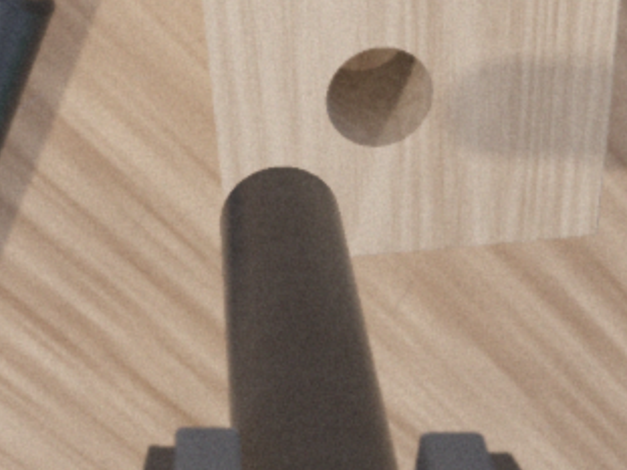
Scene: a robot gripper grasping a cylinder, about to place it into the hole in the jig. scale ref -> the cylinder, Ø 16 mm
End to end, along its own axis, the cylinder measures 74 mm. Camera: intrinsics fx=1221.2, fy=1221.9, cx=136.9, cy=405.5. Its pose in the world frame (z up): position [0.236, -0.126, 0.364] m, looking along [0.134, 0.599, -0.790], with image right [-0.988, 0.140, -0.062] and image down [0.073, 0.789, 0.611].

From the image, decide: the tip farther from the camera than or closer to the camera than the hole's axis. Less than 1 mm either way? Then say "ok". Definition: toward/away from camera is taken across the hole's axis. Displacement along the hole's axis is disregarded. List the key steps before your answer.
Tip at (279, 216), hole at (379, 98)
Gap along the axis ≈ 40.6 mm
Pushed straight in, it lands at (271, 92)
Its miss has a component of 25.3 px closer to the camera
Scale that way ≈ 5.86 px/mm
Offset = 25.3 / 5.86 = 4.3 mm
Answer: closer
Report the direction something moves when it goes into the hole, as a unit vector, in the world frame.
[0.00, 0.00, -1.00]
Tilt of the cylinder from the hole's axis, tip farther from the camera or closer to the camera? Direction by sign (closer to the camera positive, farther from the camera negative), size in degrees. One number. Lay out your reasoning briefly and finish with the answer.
Tip at (279, 216)
50 mm back along its center line: (309, 440)
If it were straight, that would be at (293, 457)
The difference has a component of 13.8 px closer to the camera
At about 7.65 px/mm, that's 13.8 / 7.65 = 1.8 mm
Its back end leans asin(1.8 / 50) = 2° that way, so its tip points farther from the camera
Answer: -2
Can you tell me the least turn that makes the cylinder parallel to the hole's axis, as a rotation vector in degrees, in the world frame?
[-2, 2, 0]
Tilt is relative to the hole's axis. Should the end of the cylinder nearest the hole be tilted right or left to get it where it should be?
right
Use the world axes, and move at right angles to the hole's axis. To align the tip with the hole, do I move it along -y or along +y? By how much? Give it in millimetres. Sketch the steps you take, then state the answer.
Move right ≈ 16.6 mm, along [-1.00, -0.09, 0.00]
Move farther from the camera ≈ 4.3 mm, along [-0.09, 1.00, 0.00]
y: 16.6 × -0.09 + 4.3 × 1.0 = 2.8 mm
Answer: +y, 2.8 mm
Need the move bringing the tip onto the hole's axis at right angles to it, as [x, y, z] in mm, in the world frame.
[-16.9, 2.9, 0.0]
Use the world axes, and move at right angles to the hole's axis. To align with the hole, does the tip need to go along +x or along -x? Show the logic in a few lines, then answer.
Move right ≈ 16.6 mm, along [-1.00, -0.09, 0.00]
Move farther from the camera ≈ 4.3 mm, along [-0.09, 1.00, 0.00]
x: 16.6 × -1.0 + 4.3 × -0.09 = -17.0 mm
Answer: -x
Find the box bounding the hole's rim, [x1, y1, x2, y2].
[326, 46, 432, 146]
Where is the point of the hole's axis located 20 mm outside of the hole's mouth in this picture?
(392, 154)
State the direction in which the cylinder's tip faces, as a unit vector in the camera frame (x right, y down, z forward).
[0.03, -0.58, 0.82]
